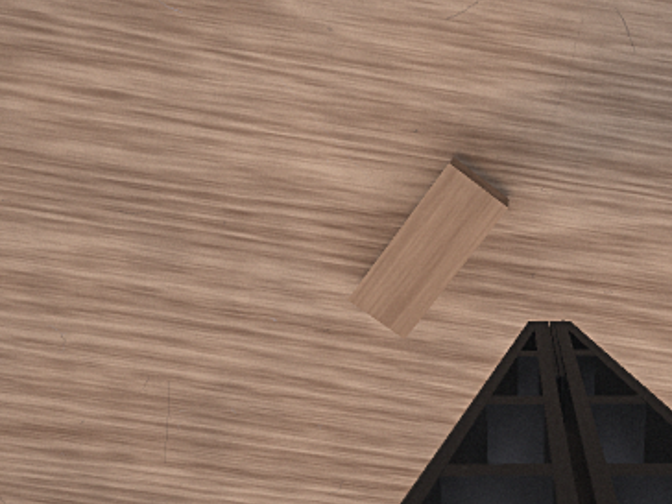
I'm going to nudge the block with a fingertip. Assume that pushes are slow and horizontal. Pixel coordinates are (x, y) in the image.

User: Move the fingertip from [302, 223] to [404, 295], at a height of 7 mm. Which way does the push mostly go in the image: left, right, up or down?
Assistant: right

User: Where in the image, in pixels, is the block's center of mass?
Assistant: [429, 248]

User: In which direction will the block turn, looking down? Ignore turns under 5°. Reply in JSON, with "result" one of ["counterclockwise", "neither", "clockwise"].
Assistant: {"result": "counterclockwise"}
